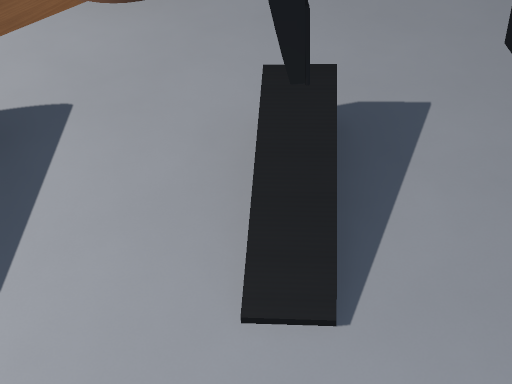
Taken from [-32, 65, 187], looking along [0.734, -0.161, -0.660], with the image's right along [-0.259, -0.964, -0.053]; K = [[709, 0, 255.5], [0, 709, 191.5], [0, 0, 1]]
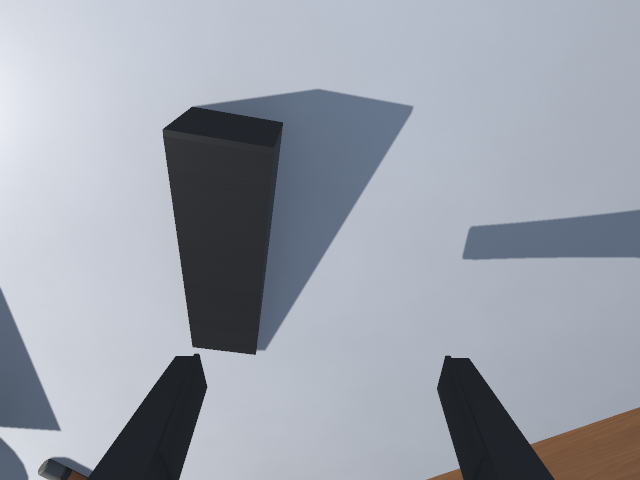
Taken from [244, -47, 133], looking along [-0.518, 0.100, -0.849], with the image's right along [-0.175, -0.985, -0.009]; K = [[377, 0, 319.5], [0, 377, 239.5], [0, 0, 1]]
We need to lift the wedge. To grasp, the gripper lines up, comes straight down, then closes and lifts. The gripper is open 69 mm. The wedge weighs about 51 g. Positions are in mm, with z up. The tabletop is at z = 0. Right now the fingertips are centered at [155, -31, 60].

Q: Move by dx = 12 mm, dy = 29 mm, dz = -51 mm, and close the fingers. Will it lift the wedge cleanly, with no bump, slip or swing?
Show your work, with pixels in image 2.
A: Open fingertips: [159, 253] and [331, 254]
Their height above the table: 8 mm
Way in: clear.
The fingers overlap it by 10 mm from their tips.
Width at the pads: 31 mm
Once gripped, the pads press on it head-on.
Weight: about 51 g
Center of mass: [227, 232], 10 mm horizontally from the middle of where it's gripped
The pads can hold that.
Answer: Yes.
